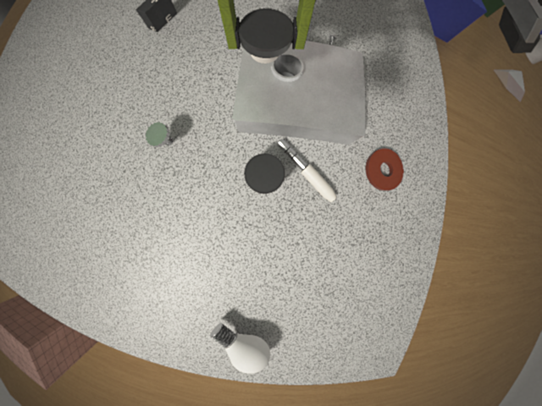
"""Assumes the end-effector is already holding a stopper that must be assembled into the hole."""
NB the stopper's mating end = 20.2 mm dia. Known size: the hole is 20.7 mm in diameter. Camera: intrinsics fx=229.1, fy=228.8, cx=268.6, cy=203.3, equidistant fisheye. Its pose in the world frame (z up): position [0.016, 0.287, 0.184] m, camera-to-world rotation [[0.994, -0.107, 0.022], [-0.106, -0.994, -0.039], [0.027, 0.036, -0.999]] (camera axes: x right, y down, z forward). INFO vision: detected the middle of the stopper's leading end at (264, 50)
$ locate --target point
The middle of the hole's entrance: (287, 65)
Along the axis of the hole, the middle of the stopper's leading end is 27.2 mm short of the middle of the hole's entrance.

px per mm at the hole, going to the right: 1.4
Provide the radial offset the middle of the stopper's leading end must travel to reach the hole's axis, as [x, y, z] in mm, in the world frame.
[17.4, 4.5, 0.0]
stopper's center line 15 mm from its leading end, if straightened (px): (265, 35)
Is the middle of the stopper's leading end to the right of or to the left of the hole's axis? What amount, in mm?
16.1 mm left
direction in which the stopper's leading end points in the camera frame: [-0.05, -0.21, 0.98]
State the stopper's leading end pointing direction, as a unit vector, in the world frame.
[0.00, 0.18, -0.98]
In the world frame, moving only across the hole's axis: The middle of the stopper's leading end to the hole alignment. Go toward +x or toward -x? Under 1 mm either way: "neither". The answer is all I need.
+x
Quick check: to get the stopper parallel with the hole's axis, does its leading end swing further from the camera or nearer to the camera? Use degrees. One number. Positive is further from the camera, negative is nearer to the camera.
-10
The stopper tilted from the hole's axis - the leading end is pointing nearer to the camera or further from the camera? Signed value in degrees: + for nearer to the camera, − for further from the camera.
-10
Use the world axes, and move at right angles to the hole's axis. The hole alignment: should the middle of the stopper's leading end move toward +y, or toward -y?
+y
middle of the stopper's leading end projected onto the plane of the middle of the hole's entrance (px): (264, 71)
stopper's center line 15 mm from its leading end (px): (265, 39)
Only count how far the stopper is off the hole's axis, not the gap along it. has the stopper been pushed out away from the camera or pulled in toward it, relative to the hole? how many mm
pulled in toward the camera, 8.0 mm
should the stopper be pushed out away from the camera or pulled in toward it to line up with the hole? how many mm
pushed out away from the camera, 8.0 mm
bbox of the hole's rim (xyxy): [273, 54, 301, 76]
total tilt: 10°
